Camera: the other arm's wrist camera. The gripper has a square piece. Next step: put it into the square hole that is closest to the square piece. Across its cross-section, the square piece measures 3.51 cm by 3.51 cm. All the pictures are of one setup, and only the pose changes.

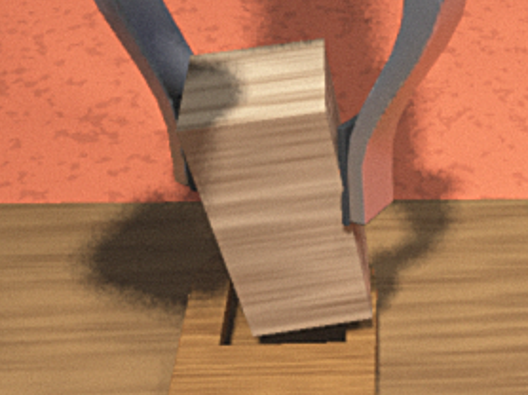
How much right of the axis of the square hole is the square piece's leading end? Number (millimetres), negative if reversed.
+8
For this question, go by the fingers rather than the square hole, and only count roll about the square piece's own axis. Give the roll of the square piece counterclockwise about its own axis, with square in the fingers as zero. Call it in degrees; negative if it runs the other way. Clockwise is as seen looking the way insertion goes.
+30
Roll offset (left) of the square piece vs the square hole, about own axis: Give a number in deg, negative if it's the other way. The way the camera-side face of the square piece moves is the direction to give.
-4
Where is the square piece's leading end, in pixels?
(312, 285)

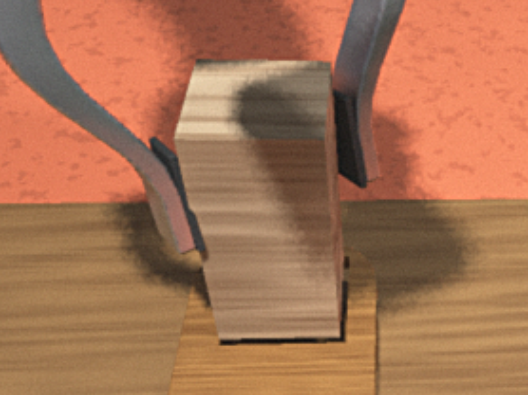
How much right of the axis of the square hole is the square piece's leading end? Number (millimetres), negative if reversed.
-1
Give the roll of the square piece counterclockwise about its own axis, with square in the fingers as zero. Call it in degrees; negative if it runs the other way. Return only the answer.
-32
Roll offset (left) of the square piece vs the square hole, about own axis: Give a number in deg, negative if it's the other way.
0
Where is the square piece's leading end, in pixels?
(284, 294)

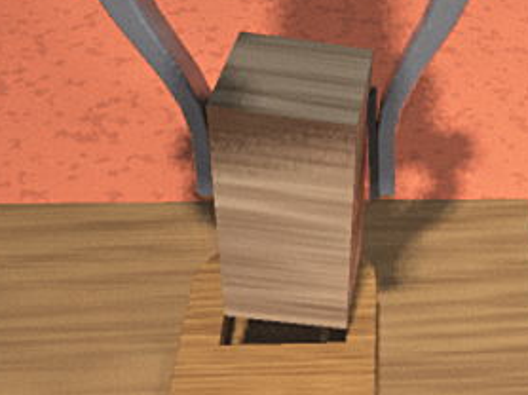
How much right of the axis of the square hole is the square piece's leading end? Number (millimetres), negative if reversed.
+3
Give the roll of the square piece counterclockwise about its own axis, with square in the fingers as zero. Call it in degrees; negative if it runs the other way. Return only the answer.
-6
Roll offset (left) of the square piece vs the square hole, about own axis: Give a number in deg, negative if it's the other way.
+6
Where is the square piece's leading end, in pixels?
(296, 279)

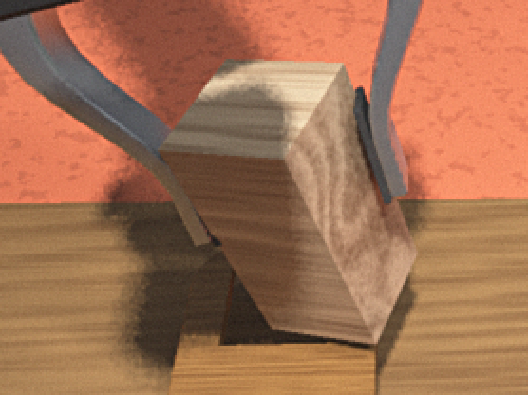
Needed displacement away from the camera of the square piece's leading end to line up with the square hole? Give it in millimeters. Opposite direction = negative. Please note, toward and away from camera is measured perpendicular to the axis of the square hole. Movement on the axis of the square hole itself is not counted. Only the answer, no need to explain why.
+6
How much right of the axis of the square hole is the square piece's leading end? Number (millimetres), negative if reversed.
+18
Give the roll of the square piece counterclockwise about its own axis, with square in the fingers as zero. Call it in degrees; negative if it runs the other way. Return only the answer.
-26
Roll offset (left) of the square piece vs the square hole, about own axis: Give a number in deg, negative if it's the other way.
+22
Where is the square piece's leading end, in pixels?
(346, 290)

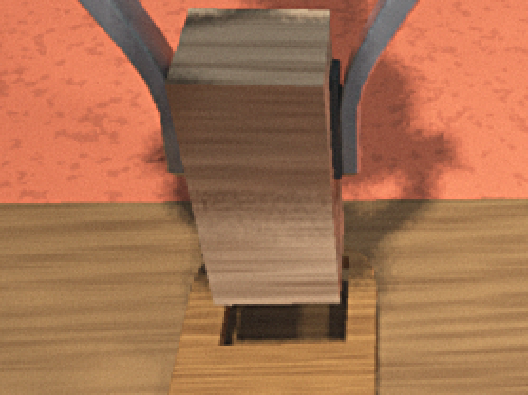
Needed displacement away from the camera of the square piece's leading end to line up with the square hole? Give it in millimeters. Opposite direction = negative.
0
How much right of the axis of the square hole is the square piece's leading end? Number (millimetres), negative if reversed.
0
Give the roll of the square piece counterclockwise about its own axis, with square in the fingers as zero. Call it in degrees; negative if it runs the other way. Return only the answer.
0
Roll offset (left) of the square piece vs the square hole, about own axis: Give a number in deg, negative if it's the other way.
0
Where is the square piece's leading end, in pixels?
(282, 260)

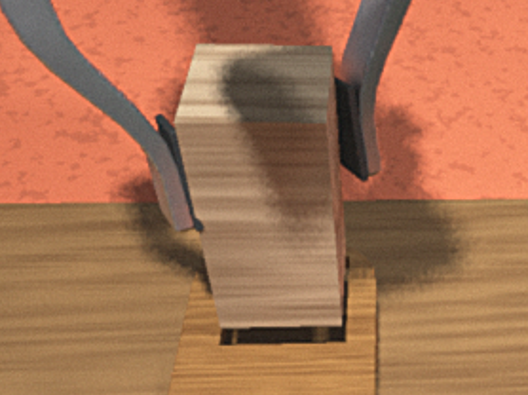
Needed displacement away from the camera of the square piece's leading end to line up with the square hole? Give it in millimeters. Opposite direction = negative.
-1
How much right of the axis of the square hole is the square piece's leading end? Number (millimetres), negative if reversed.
0
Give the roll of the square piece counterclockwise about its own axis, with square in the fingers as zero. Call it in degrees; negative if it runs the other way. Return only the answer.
-27
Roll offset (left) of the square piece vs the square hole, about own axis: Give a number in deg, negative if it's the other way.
0
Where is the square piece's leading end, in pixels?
(286, 283)

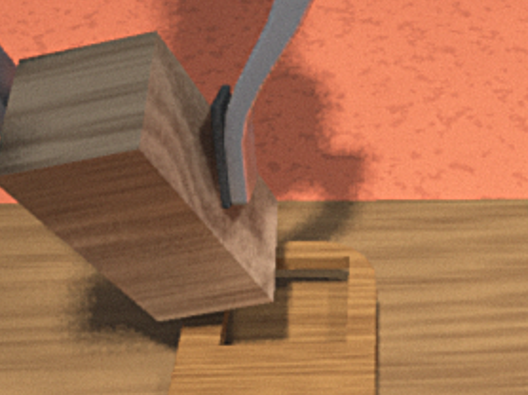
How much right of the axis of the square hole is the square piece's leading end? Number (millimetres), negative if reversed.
-18
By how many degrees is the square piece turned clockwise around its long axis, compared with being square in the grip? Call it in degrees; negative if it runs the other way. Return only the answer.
-2
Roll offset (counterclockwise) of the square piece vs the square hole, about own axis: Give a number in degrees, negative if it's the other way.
-1
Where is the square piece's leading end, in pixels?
(219, 259)

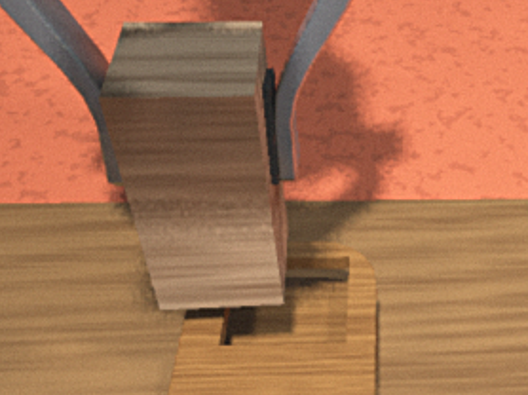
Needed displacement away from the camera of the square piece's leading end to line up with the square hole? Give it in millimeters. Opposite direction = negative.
-9
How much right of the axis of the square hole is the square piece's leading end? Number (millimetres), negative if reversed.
-16
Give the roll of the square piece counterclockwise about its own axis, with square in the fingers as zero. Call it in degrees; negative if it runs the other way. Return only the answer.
0
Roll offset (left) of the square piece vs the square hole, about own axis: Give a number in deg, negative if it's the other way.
-2
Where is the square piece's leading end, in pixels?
(227, 265)
